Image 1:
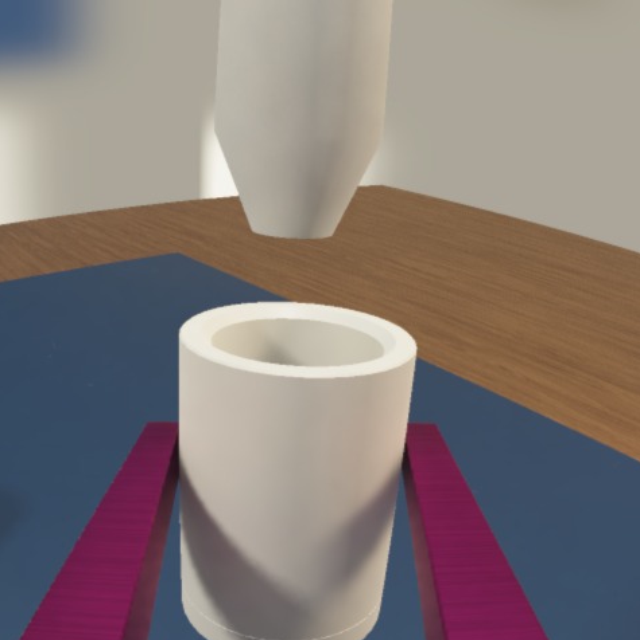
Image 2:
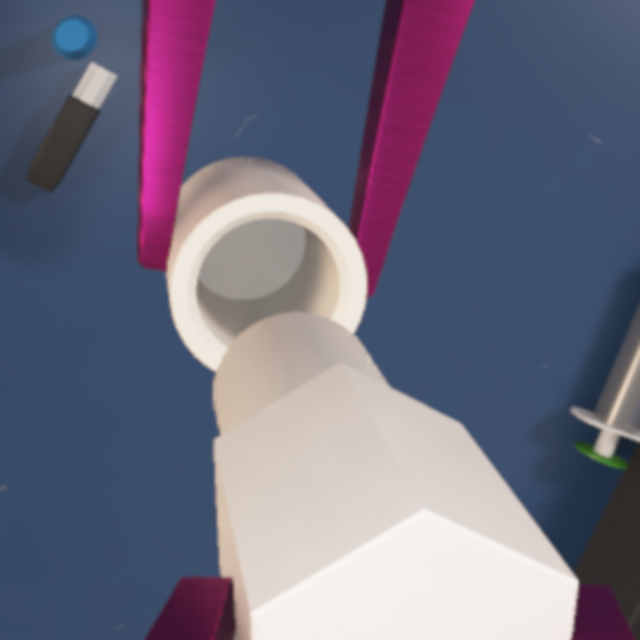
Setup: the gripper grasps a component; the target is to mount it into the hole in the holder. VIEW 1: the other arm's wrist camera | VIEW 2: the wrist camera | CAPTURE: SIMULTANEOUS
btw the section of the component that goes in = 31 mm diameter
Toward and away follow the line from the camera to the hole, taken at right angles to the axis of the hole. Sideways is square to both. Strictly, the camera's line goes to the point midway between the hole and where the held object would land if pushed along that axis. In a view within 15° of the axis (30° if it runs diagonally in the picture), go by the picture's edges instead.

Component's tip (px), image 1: (292, 231)
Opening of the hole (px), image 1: (298, 332)
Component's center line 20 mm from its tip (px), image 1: (298, 126)
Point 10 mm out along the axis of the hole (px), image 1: (301, 279)
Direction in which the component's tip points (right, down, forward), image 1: [-0.06, 0.93, 0.36]
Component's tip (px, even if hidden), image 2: (281, 359)
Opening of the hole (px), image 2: (269, 291)
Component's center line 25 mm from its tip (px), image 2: (299, 402)
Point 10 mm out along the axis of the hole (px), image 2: (275, 303)
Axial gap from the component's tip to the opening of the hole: 16.9 mm
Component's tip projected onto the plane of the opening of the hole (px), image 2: (271, 336)
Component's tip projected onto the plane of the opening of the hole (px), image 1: (286, 317)
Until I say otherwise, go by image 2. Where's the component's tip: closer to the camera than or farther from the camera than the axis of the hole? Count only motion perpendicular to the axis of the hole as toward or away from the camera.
Farther
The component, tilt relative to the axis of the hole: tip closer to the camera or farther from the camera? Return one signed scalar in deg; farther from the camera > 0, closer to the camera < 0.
-0.3
